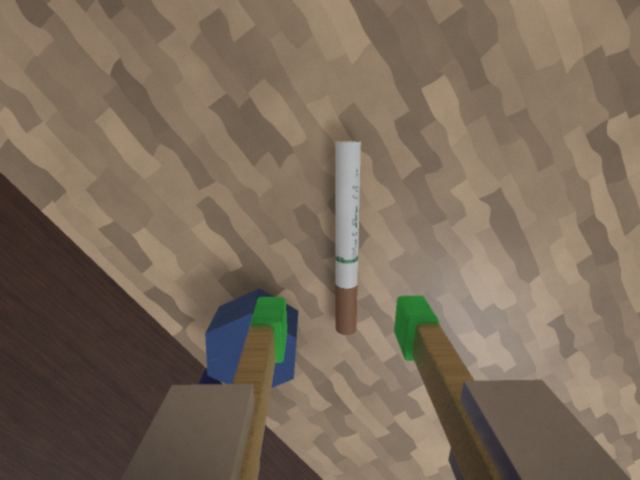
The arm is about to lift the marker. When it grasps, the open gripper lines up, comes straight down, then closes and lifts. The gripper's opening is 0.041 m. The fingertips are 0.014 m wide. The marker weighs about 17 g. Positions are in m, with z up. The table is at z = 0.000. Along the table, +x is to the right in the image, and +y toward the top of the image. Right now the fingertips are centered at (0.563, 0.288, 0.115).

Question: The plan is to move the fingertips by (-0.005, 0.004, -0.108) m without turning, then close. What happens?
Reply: A finger hits the marker on the way in.

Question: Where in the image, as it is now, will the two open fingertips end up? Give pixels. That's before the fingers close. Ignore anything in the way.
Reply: (291, 221) and (350, 221)

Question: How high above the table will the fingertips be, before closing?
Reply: 0.007 m

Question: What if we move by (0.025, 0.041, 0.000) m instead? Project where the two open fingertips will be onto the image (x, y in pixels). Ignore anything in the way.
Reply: (356, 209) and (478, 209)

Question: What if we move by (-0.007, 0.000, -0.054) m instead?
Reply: (282, 258) and (358, 258)

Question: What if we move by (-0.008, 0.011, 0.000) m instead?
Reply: (263, 290) and (375, 289)

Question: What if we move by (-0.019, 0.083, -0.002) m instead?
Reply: (213, 67) and (353, 67)

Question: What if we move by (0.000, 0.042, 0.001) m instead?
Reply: (281, 208) and (405, 207)

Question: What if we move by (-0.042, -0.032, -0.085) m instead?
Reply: (234, 284) and (297, 284)

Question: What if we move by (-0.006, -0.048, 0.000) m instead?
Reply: (276, 412) and (372, 411)

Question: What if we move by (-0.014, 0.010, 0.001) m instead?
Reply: (245, 294) and (358, 293)
